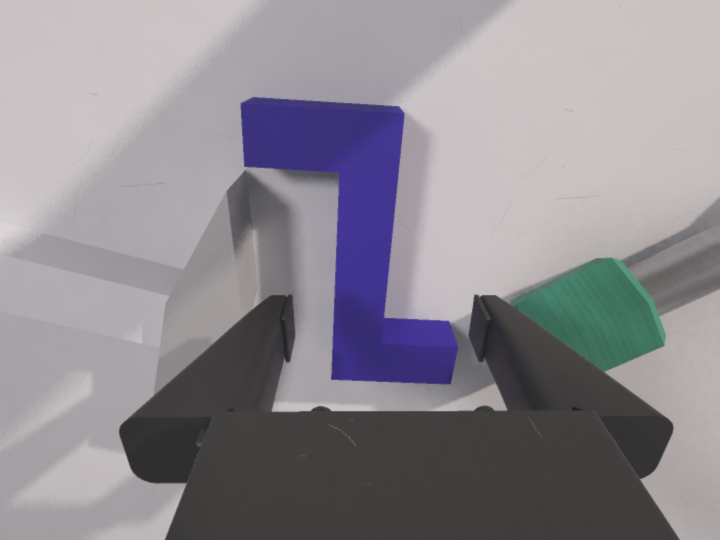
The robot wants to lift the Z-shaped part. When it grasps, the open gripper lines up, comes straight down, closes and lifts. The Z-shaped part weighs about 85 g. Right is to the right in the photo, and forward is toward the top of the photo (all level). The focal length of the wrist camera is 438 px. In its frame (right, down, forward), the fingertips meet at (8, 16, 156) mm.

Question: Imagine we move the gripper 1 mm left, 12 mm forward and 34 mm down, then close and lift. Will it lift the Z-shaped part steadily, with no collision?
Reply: Yes.

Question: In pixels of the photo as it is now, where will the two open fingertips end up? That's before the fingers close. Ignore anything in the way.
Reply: (299, 245) and (451, 246)
